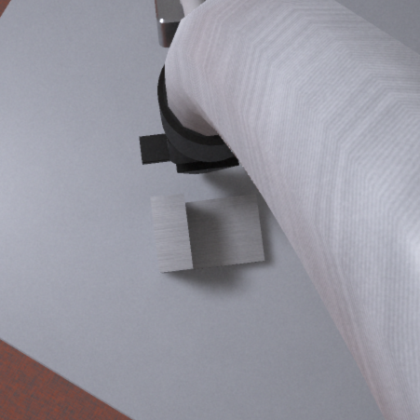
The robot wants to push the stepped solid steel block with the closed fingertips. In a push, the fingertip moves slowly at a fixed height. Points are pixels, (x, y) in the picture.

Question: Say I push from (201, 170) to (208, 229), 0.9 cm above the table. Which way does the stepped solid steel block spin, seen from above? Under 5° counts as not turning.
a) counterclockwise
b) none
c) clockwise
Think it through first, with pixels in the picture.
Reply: In the picture, it goes mostly down.
The center of mass is at (191, 234).
The push's line passes right of the center of mass.
Pushing down, right of the center of mass, turns it clockwise.
Answer: c
